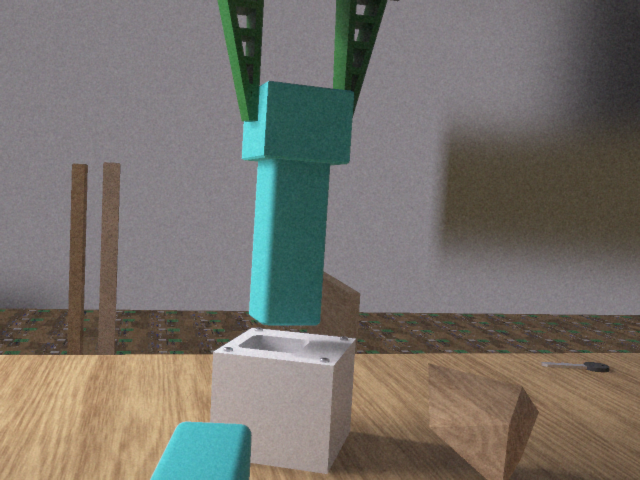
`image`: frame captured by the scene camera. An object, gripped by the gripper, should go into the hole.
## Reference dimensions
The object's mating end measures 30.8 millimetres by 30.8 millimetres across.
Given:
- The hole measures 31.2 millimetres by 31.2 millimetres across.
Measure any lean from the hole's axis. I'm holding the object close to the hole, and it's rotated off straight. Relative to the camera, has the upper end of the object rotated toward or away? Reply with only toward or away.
away

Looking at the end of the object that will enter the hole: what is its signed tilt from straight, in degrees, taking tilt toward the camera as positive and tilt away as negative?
2°

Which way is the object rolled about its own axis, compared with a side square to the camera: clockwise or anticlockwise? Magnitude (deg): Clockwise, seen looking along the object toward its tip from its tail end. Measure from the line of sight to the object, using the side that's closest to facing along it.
Anticlockwise, 18°

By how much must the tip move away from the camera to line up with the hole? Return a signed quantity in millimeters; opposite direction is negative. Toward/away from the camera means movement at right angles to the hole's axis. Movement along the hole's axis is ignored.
0.8

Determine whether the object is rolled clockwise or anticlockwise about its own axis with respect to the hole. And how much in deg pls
Anticlockwise, 32°

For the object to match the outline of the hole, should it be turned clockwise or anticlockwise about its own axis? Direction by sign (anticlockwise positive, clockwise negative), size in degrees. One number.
-32

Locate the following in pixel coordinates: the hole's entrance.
(274, 343)

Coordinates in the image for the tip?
(283, 320)

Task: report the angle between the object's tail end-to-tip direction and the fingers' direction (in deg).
3°

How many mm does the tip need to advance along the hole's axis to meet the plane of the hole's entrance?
12.4 mm

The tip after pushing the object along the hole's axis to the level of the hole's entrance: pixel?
(282, 344)
